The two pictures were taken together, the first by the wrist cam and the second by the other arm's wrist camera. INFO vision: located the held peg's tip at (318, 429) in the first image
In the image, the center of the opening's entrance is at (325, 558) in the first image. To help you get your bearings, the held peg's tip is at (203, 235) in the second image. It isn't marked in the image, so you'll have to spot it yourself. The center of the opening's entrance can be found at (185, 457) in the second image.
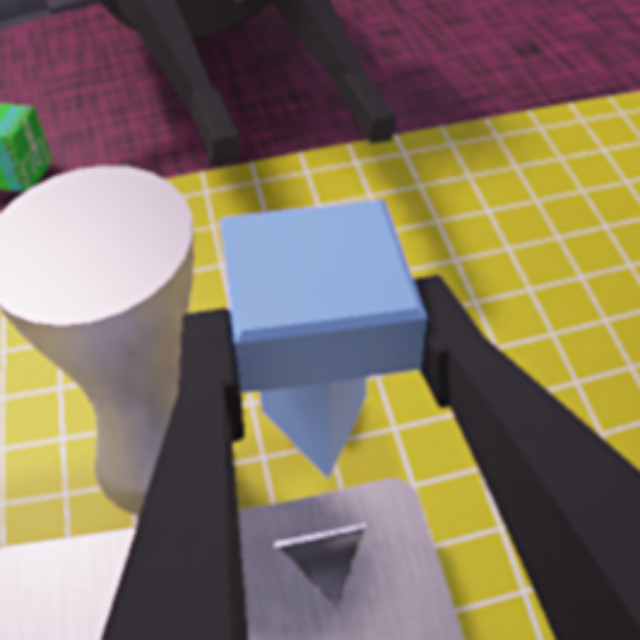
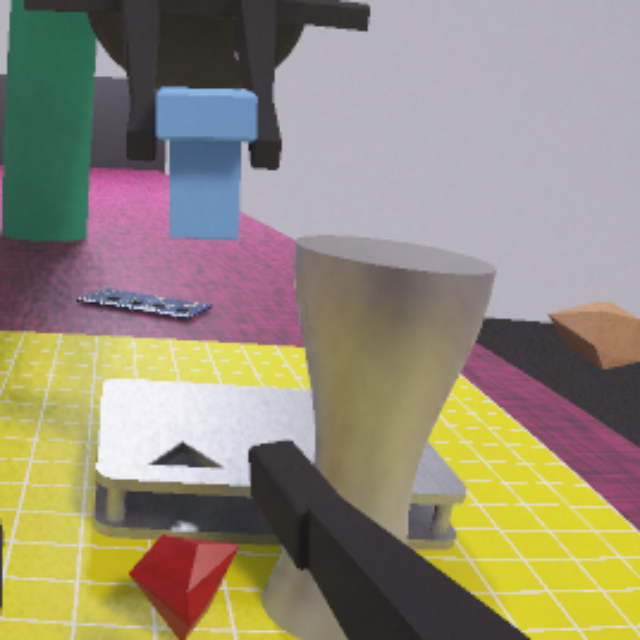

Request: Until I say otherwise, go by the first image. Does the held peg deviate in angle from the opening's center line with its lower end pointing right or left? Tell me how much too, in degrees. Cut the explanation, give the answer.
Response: 2° left

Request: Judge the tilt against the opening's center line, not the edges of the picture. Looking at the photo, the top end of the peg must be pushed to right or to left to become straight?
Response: left

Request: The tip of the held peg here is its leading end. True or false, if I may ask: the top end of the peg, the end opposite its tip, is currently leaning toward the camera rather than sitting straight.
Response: False

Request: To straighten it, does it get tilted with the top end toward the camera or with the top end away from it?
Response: Top toward

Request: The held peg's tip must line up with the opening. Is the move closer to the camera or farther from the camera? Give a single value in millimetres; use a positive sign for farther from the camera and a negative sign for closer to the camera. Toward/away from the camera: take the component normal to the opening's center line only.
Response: 2.8

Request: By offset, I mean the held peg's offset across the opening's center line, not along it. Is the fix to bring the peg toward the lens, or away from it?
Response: Away from the lens, 2.8 mm.

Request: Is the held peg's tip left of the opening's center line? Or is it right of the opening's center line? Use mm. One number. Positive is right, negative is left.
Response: 0.3

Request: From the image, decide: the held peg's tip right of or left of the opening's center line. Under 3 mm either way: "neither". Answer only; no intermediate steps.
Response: neither
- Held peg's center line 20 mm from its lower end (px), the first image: (318, 346)
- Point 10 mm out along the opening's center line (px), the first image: (324, 540)
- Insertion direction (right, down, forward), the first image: [0.12, 0.70, 0.70]
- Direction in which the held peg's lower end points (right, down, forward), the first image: [0.08, 0.75, 0.65]
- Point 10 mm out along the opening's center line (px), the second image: (189, 422)
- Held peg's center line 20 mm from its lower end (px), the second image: (204, 156)
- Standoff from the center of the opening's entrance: 59.2 mm
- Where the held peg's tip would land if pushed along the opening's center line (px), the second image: (185, 453)
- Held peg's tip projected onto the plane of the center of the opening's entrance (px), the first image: (327, 570)

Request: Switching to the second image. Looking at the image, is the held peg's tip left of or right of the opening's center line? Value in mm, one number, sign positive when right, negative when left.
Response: -0.2

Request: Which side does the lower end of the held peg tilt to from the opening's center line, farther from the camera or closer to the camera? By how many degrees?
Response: 4° farther

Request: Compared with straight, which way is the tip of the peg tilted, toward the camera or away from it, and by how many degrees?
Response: Away from the camera, 4°

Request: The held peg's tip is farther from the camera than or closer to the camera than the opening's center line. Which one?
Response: Farther
